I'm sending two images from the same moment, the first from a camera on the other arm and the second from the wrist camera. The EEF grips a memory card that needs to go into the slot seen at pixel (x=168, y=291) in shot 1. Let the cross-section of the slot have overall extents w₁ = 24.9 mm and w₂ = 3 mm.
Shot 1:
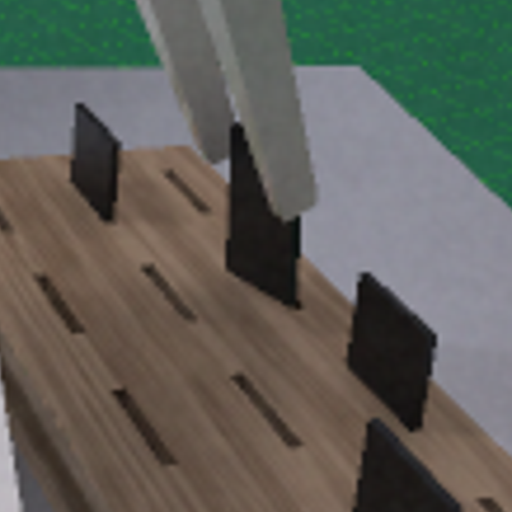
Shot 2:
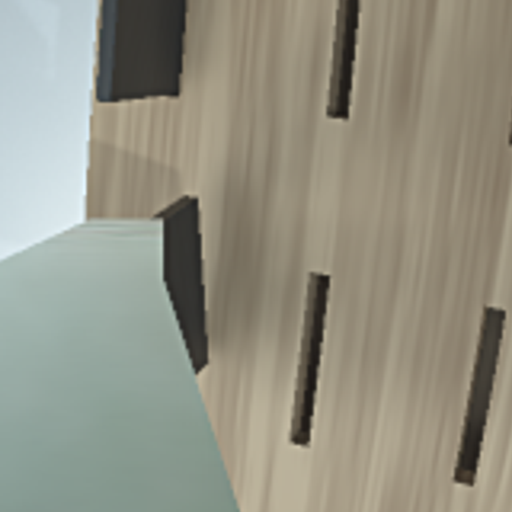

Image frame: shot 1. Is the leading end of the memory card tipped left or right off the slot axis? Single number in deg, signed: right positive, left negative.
4
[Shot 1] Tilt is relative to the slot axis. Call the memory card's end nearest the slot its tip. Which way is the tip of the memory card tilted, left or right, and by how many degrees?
Right, 4 degrees
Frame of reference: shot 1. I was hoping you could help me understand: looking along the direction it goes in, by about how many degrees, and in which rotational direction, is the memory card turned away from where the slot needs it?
5° counterclockwise
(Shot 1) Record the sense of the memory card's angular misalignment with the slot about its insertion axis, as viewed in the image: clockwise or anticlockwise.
anticlockwise
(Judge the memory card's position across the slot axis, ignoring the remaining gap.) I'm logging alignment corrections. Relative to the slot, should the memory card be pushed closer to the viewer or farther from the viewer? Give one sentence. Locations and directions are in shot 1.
It should be pushed farther from the viewer.
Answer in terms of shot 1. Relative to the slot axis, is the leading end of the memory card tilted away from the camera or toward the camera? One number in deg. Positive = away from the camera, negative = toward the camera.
-8
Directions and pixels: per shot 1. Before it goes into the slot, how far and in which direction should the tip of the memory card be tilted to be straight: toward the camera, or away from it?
8° away from the camera
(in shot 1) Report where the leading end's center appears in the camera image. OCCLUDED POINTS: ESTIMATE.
[259, 288]
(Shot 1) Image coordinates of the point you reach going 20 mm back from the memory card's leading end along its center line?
[264, 192]
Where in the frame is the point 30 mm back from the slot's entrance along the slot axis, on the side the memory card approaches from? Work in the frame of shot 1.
[181, 157]
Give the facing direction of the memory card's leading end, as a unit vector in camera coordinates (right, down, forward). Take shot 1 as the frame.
[-0.01, 0.97, 0.25]
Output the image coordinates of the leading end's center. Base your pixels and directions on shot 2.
[197, 280]
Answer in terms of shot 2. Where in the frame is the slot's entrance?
[309, 361]
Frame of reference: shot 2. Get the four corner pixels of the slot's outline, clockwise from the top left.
[309, 271], [330, 275], [308, 447], [288, 442]
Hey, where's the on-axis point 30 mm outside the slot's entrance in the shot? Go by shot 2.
[226, 436]
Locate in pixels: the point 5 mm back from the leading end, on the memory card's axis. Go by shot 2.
[181, 294]
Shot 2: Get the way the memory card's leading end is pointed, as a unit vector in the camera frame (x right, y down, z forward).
[0.41, -0.41, 0.81]
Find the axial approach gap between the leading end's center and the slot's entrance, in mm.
4.0 mm
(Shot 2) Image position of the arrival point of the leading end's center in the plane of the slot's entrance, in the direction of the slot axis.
[209, 274]
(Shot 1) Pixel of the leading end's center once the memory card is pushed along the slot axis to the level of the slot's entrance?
[257, 305]
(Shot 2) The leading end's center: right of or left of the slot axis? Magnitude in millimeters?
left, 14.9 mm
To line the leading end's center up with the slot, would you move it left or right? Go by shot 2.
right
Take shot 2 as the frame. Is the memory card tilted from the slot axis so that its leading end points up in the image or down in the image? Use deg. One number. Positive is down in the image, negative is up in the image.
-9
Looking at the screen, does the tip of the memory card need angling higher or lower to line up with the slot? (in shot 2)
Lower
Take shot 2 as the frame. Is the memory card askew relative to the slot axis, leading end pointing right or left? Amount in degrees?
right, 1°
